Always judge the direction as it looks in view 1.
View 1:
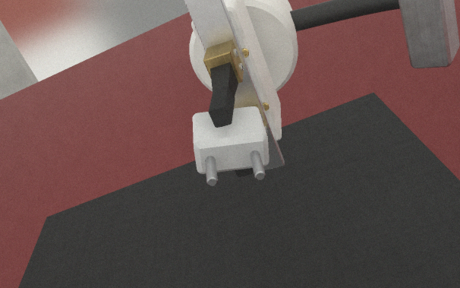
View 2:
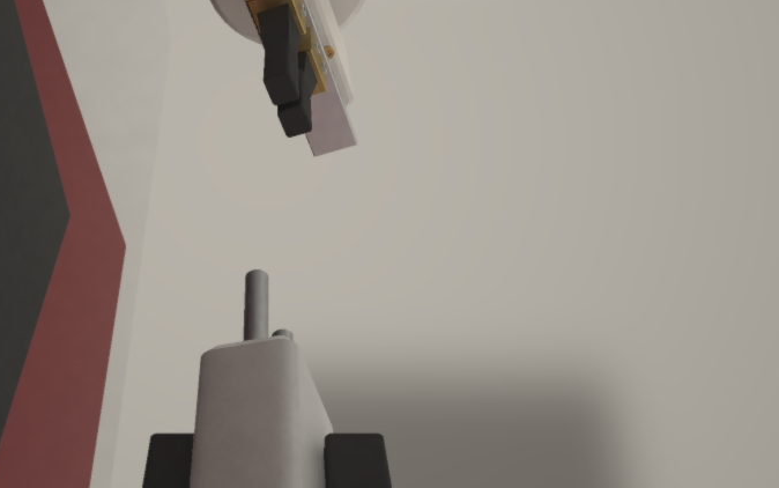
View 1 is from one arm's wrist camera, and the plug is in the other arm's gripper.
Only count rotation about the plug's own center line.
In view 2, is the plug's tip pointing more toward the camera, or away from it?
away
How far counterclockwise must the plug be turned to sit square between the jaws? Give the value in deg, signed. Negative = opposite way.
+15
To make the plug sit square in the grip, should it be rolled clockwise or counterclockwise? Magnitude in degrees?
15° counterclockwise
